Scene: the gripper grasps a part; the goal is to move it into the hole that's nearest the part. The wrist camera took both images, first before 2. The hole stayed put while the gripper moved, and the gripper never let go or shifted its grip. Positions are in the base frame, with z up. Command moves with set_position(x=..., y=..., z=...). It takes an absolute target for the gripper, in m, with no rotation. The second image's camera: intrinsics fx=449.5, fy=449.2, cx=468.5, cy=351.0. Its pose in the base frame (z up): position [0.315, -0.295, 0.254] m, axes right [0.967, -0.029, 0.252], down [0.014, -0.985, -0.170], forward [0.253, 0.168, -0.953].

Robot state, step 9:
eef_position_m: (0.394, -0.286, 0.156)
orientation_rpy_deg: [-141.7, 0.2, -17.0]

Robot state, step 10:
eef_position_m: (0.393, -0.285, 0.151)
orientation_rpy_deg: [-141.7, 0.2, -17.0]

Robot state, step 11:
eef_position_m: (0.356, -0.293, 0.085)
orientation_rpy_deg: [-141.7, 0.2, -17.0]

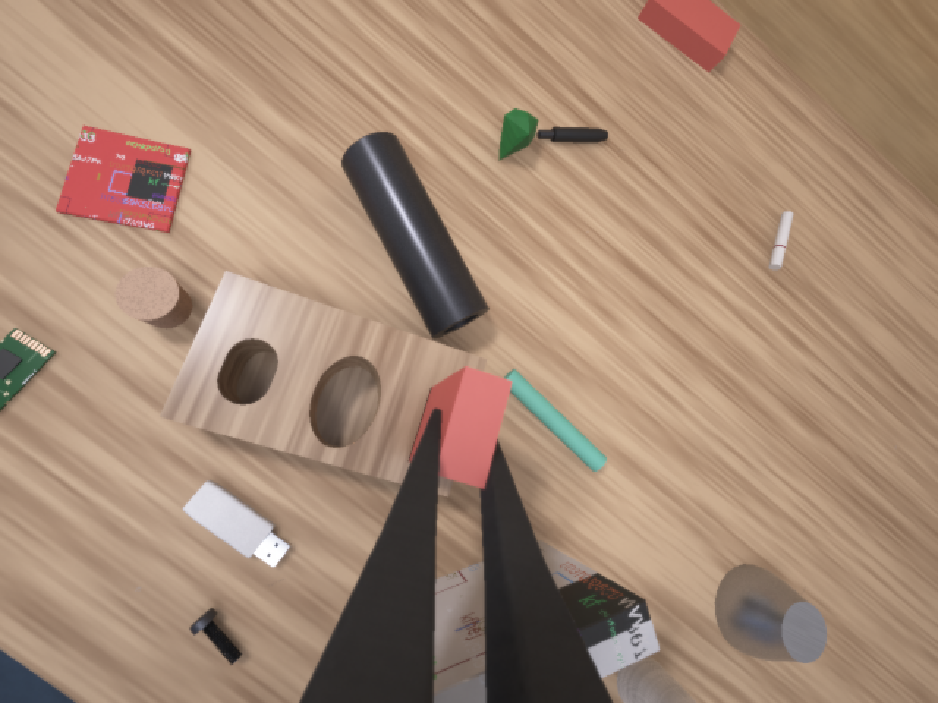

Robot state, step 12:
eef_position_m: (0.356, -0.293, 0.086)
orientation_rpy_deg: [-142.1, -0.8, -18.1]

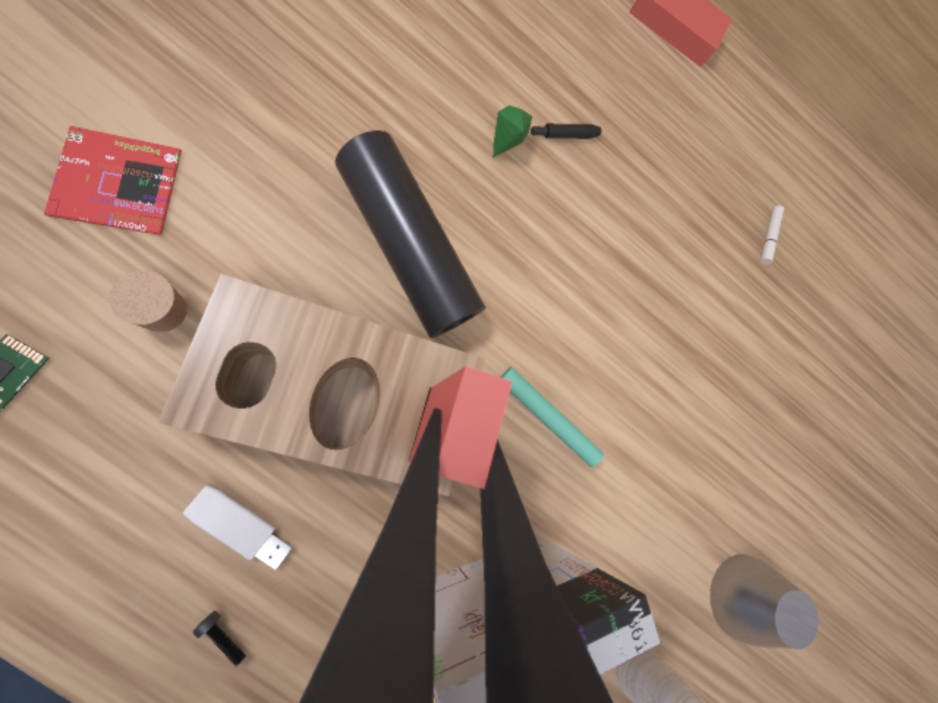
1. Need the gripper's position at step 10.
(0.393, -0.285, 0.151)

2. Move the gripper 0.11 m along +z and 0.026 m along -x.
set_position(x=0.330, y=-0.293, z=0.196)
